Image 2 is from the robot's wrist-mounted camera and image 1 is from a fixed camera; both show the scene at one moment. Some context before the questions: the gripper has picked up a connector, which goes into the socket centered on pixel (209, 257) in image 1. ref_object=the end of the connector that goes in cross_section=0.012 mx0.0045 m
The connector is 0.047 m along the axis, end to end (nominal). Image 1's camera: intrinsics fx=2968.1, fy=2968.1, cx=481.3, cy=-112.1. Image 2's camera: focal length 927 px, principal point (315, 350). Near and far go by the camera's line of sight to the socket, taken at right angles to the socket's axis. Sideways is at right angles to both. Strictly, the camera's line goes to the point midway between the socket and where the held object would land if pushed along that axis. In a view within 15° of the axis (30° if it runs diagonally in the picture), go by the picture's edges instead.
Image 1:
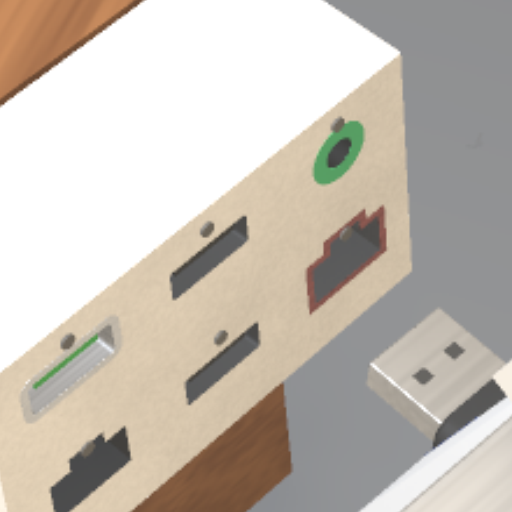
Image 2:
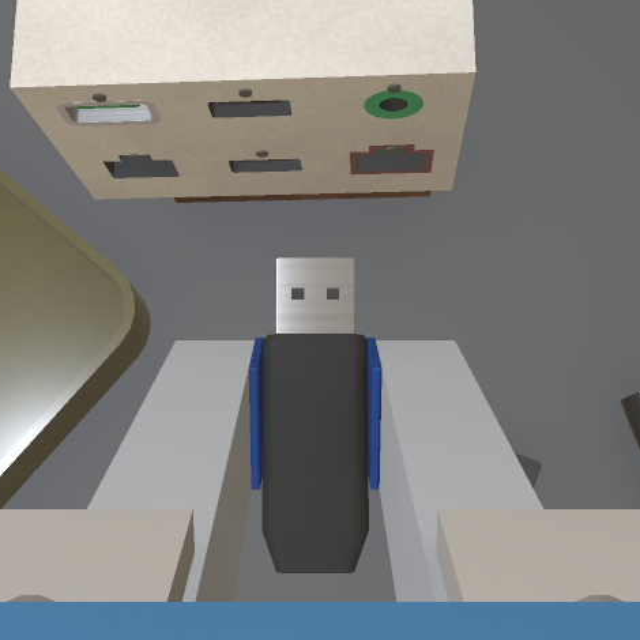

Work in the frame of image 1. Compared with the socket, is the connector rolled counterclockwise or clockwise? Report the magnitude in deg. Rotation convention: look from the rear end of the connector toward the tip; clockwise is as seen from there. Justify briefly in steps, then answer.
Across its tip, its midline runs from (366, 373) to (436, 317)
Matched to the socket, that would run from (366, 375) to (437, 315)
So it's rolled about 4° clockwise
Final answer: Clockwise, 4 degrees

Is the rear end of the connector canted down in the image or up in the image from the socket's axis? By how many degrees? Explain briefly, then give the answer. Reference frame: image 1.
Tip at (402, 345)
10 mm back along its center line: (463, 397)
If it were straight, that would be at (464, 391)
The difference has a component of 5.2 px down in the image
At about 8.65 px/mm, that's 5.2 / 8.65 = 0.6 mm
Its rear end leans asin(0.6 / 10) = 3° that way, so its tip points up in the image
Final answer: Down, 3 degrees

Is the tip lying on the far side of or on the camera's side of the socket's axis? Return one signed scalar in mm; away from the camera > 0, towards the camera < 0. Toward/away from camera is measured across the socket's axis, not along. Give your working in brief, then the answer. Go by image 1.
Image 1: tip at (402, 345), socket at (209, 257)
Image 2: tip at (315, 259), socket at (250, 109)
Let g be the gap along the axis, d the offset away from image 1's camera, and s the offset downward in image 1
s ≈ -5.2 mm
In image 1 it looks 24.4 mm out along the axis: 0.87 g + 0.5 d = 24.4
In image 2 it looks 10.4 mm across the axis (right is positive): 0.58 d - 0.82 s = 10.4
Solving: g = 22.0 mm, d = 10.6 mm
Final answer: 10.6

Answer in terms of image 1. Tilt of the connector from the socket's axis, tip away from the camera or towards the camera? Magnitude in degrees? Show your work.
Tip at (402, 345)
10 mm back along its center line: (463, 397)
If it were straight, that would be at (464, 391)
The difference has a component of 3.5 px away from the camera
At about 3.56 px/mm, that's 3.5 / 3.56 = 1.0 mm
Its rear end leans asin(1.0 / 10) = 6° that way, so its tip points towards the camera
Final answer: Towards, 6 degrees

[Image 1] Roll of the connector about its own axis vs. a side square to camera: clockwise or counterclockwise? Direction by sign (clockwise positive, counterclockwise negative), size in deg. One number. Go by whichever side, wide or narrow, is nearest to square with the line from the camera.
30
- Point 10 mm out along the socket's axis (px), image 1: (268, 302)
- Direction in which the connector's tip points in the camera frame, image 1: [-0.73, -0.54, 0.42]
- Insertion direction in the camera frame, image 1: [-0.74, -0.46, 0.49]
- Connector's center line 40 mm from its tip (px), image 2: (315, 522)
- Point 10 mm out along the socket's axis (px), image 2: (249, 169)
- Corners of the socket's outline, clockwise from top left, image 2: (206, 102), (289, 99), (292, 115), (212, 118)
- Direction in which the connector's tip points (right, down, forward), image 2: [0.00, -0.99, 0.11]
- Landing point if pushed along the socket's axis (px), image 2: (315, 128)
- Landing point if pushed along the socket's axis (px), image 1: (270, 248)

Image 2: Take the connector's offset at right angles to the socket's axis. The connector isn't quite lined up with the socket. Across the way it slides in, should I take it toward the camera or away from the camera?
toward

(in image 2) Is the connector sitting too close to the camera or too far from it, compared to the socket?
Too far
